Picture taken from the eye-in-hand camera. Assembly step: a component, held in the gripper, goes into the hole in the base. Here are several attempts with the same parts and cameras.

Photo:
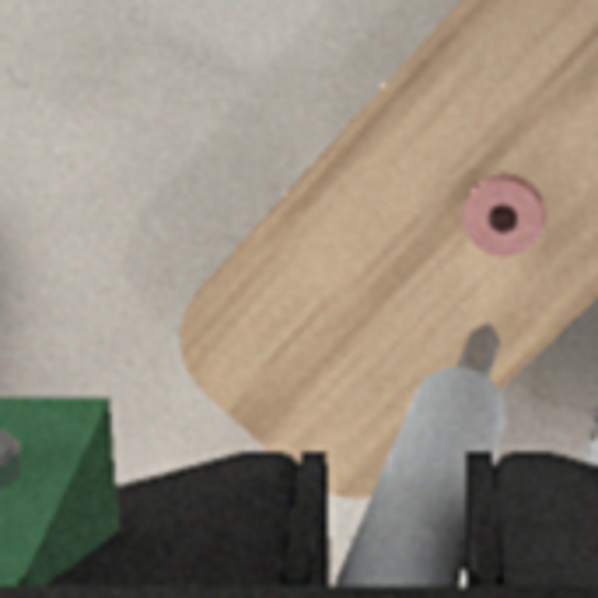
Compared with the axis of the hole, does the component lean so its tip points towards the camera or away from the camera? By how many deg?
0 degrees
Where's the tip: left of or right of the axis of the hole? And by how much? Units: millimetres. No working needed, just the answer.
right, 2 mm

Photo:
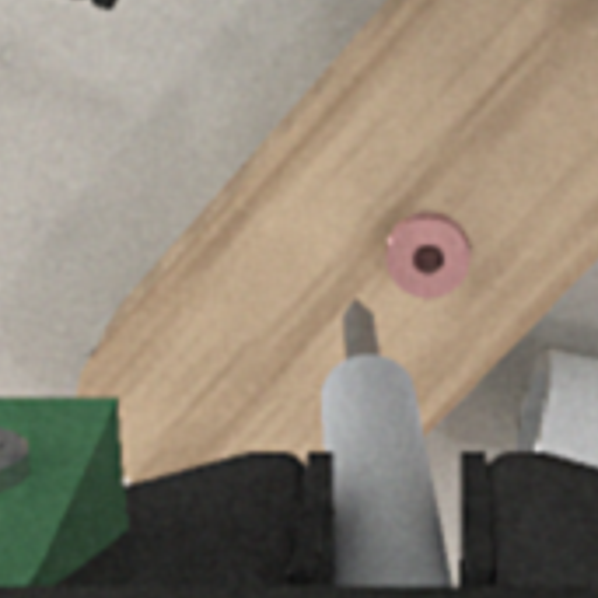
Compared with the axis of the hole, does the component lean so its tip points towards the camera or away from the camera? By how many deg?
towards, 3 degrees
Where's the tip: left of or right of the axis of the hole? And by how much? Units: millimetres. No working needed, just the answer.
left, 7 mm
